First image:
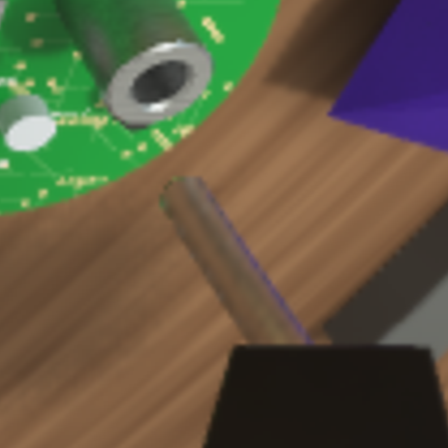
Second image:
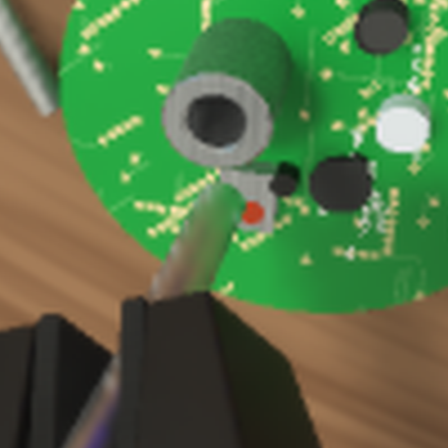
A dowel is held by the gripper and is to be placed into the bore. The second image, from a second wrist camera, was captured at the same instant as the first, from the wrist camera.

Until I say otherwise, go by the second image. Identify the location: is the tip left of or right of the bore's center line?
Right
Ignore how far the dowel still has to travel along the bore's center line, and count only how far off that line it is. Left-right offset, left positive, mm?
-3.7 mm
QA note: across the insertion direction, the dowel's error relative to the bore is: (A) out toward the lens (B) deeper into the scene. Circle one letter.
B
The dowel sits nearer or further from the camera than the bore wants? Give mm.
Further, 1.5 mm.
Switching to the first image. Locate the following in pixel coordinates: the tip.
(178, 188)
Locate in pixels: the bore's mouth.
(161, 86)
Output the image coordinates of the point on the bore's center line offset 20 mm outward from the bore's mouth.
(247, 227)
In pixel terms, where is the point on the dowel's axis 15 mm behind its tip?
(249, 298)
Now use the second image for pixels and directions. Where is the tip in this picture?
(223, 199)
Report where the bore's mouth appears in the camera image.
(215, 123)
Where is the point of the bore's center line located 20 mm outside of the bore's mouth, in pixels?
(175, 218)
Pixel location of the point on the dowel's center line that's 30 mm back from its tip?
(138, 371)
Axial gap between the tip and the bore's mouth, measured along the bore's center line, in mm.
11.6 mm
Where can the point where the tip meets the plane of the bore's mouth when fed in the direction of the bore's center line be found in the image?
(243, 145)
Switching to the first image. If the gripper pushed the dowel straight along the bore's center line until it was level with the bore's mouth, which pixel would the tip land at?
(132, 108)
